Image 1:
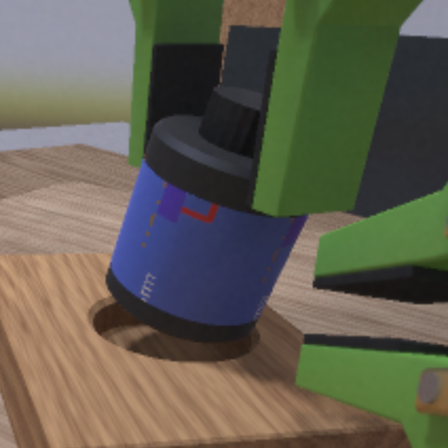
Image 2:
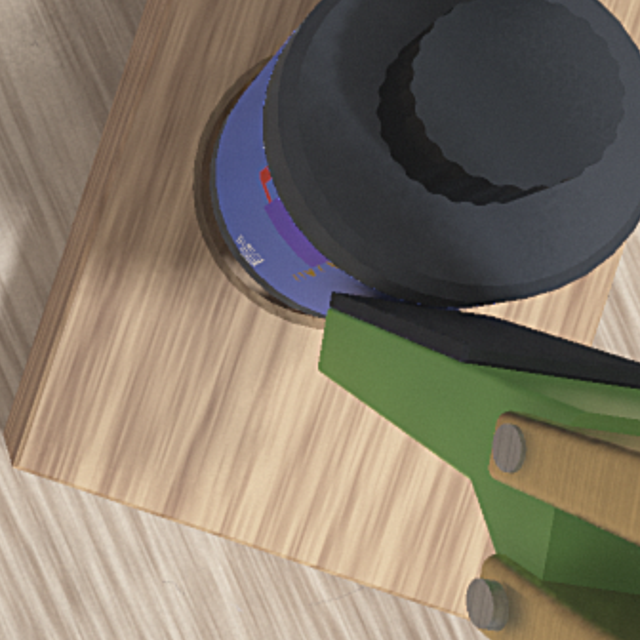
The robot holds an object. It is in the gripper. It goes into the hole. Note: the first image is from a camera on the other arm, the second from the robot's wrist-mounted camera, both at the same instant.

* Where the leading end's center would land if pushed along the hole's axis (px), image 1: (174, 321)
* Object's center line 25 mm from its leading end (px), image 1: (205, 233)
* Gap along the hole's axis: 7.0 mm
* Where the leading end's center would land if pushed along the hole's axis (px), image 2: (331, 186)
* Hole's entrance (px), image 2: (339, 184)
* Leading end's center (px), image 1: (177, 302)
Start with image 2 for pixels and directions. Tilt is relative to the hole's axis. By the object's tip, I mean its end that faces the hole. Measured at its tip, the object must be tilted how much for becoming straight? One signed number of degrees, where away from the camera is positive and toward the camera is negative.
-5°
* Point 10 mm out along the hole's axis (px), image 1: (176, 294)
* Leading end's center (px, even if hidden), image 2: (346, 187)
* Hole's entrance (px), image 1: (172, 323)
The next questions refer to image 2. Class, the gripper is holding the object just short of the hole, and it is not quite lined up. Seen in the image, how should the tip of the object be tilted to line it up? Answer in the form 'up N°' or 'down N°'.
up 11°
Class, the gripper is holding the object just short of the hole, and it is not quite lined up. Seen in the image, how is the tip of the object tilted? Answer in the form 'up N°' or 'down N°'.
down 11°
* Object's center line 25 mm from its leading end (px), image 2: (396, 158)
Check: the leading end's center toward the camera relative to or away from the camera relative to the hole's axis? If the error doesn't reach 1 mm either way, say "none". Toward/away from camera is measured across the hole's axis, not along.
Toward
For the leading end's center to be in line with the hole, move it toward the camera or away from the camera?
Away
